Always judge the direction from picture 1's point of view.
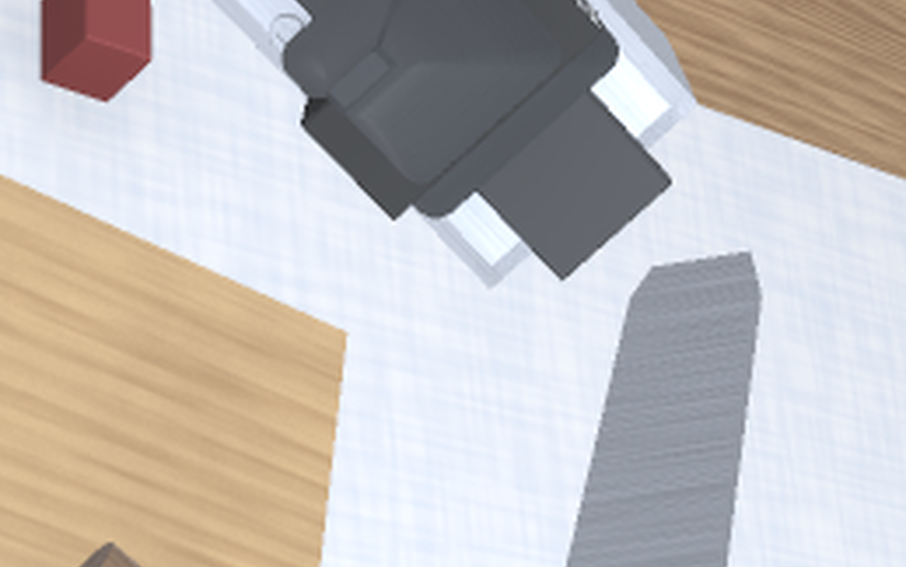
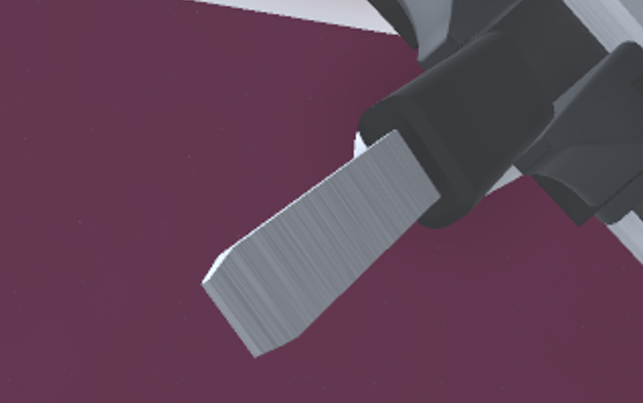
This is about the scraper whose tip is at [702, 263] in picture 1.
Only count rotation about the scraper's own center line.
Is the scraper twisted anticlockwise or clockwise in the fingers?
anticlockwise
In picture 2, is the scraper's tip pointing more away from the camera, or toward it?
toward
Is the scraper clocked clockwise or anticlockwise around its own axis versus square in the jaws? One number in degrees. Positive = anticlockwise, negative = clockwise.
10.5
